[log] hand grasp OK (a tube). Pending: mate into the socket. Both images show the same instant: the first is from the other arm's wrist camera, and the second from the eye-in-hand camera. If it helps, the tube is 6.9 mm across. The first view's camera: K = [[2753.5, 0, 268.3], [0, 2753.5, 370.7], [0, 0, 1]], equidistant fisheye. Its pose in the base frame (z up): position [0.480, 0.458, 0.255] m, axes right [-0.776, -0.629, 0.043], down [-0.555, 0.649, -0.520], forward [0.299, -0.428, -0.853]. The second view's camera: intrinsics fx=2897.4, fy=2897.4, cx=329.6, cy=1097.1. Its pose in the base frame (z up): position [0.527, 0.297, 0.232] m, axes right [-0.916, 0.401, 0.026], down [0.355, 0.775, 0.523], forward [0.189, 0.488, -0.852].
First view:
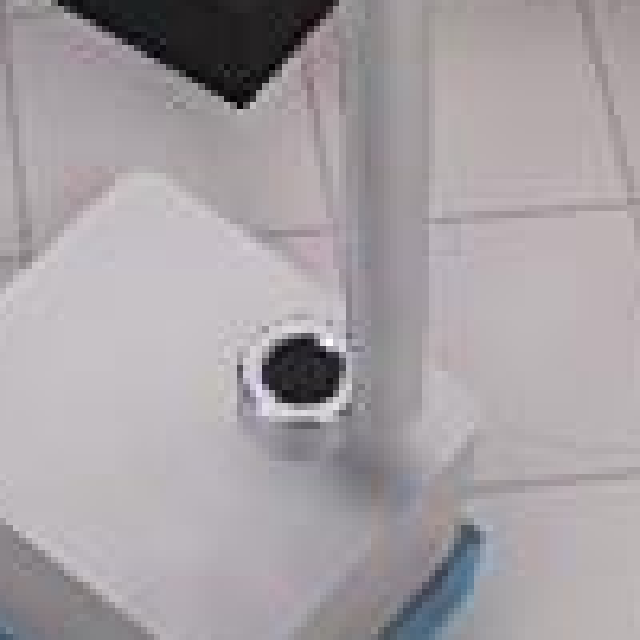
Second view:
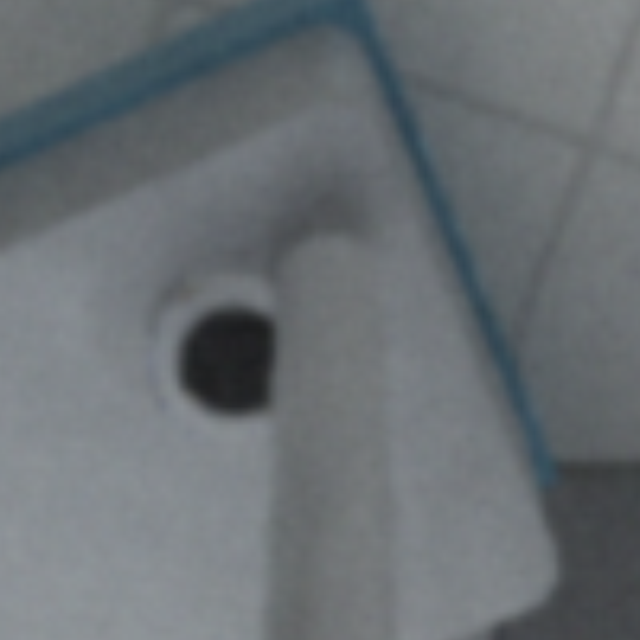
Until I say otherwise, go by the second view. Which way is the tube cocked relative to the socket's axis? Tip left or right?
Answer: right

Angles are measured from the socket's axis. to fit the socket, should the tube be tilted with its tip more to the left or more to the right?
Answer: left

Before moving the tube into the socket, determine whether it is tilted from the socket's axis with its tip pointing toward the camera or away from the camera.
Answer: toward

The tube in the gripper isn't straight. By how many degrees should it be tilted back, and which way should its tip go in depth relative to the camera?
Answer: 4°, tip away from the camera

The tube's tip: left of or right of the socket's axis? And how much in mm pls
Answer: right, 6.4 mm

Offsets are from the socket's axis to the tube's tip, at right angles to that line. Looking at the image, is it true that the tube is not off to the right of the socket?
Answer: No

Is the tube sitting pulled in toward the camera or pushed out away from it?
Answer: Pulled in toward the camera, 5.0 mm.

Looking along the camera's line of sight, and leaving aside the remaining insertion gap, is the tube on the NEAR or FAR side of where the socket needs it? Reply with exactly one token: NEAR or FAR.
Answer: NEAR
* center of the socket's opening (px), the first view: [302, 369]
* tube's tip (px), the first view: [387, 398]
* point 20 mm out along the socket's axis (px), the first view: [314, 244]
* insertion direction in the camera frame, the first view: [-0.04, 0.52, 0.85]
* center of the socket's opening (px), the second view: [235, 364]
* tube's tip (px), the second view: [330, 285]
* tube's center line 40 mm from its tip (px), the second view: [330, 553]
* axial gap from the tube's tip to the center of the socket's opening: 0.4 mm
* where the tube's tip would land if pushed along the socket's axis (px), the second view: [329, 284]
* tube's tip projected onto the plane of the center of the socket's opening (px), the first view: [386, 401]
